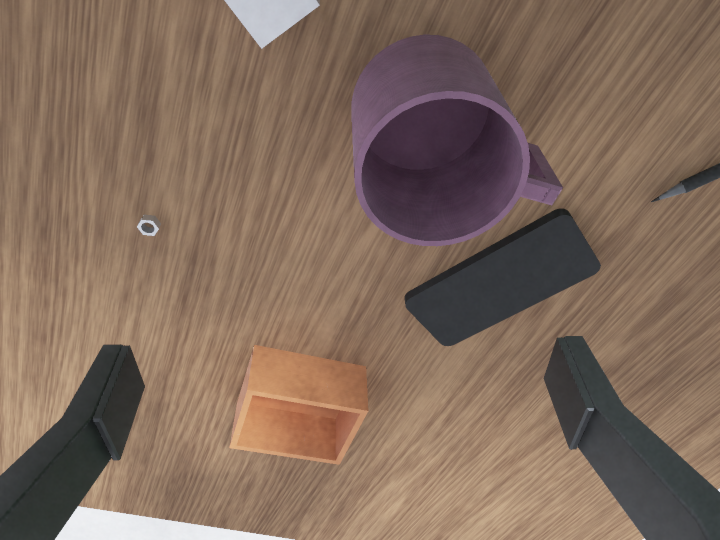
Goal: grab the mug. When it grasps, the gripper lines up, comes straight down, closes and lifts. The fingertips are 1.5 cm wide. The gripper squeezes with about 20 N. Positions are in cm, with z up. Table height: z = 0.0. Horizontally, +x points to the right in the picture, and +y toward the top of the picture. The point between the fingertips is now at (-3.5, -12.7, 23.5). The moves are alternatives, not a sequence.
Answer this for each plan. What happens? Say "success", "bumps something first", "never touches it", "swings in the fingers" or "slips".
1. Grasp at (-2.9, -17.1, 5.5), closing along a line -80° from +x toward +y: slips
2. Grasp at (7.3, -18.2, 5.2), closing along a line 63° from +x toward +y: success
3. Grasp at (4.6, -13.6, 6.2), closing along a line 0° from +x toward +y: bumps something first
